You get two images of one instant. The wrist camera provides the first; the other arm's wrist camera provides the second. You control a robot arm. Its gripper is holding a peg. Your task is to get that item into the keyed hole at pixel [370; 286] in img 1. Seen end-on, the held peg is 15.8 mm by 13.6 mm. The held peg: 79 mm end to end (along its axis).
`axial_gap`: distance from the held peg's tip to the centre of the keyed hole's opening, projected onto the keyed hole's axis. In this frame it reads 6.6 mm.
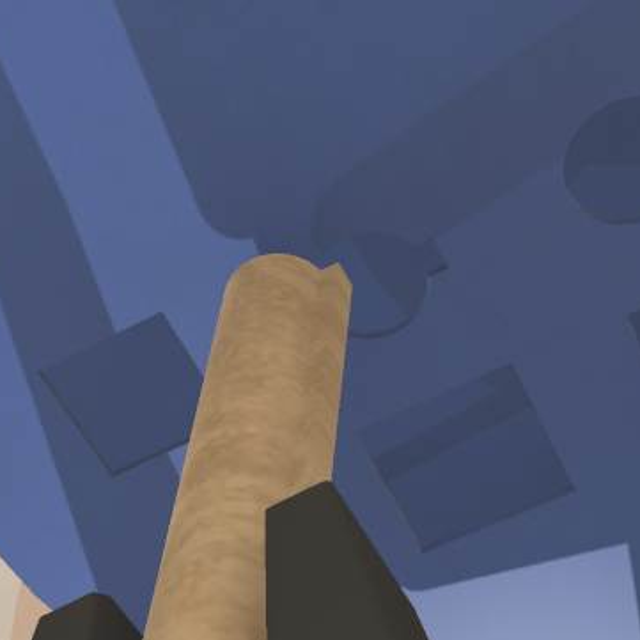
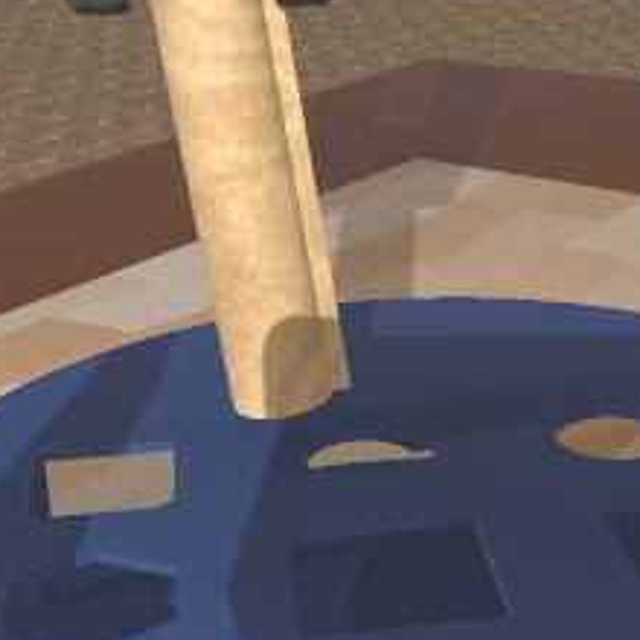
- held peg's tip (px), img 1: (279, 303)
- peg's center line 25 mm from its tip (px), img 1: (258, 422)
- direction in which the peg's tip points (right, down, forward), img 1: [0.13, -0.64, 0.76]
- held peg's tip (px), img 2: (283, 395)
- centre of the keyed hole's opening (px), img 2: (361, 454)
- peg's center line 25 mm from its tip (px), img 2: (249, 219)
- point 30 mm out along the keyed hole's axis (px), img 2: (351, 238)
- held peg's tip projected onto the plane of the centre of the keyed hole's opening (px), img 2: (286, 440)
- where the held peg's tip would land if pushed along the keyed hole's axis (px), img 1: (279, 278)
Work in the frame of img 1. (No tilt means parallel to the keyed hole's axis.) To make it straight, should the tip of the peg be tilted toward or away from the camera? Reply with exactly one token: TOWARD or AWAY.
AWAY
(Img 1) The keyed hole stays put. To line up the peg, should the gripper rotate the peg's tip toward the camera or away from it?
Rotate the tip 2.7° away from the camera.
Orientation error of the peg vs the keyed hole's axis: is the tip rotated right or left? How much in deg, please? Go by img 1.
6.2 degrees right
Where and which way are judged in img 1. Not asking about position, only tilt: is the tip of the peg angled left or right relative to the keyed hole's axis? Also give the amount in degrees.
6.2 degrees right
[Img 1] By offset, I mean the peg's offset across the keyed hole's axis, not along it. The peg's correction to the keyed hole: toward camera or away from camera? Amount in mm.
Away from camera, 2.2 mm.
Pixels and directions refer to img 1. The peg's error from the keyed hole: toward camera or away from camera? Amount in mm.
Toward camera, 2.2 mm.
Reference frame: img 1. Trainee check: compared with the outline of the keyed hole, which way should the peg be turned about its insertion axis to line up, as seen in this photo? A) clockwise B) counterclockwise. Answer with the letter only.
A
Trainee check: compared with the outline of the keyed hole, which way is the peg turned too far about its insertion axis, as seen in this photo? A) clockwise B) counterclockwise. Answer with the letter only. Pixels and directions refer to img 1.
B
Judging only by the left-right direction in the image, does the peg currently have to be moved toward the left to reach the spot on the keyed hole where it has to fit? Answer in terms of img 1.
No
